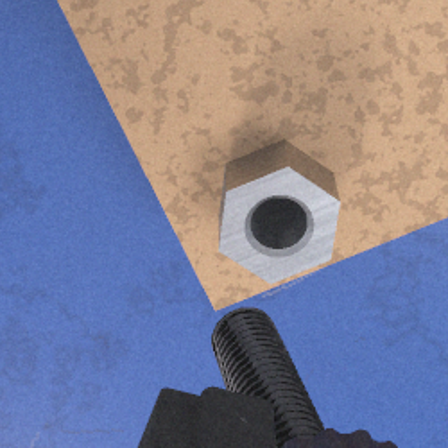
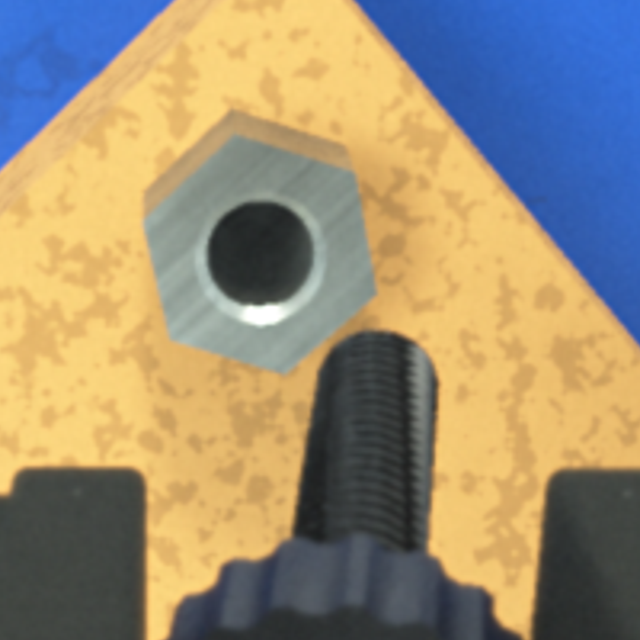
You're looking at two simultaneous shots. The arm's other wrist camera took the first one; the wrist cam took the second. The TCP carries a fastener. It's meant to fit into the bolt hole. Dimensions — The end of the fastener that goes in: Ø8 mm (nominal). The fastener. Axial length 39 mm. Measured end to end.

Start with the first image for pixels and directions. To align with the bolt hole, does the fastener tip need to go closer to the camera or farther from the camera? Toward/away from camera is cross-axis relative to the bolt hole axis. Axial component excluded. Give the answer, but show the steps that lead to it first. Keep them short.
The first image: tip at (243, 335), bolt hole at (279, 226)
The second image: tip at (377, 382), bolt hole at (260, 258)
Let g be the gap along the axis, d the offset away from the first image's camera, and s the offset to the right in the first image
s ≈ -5.8 mm
In the first image it looks 12.2 mm out along the axis: 0.49 g + 0.87 d + 0.03 s = 12.2
In the second image it looks 8.9 mm out along the axis: 0.27 g - 0.94 d + 0.23 s = 8.9
Solving: g = 29.5 mm, d = -2.4 mm
Answer: Farther

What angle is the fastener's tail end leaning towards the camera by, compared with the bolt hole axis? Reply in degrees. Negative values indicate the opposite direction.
5

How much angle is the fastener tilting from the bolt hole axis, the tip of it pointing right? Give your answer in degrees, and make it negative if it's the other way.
-11
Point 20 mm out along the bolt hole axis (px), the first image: (287, 302)
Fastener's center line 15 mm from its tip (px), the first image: (272, 406)
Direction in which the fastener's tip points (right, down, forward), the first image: [-0.29, -0.20, 0.94]
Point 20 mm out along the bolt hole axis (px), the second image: (272, 336)
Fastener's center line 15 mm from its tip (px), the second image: (364, 503)
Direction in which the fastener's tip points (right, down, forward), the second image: [0.13, -0.59, 0.80]
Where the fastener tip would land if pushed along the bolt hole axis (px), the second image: (340, 257)
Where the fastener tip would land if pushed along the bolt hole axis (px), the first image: (239, 215)
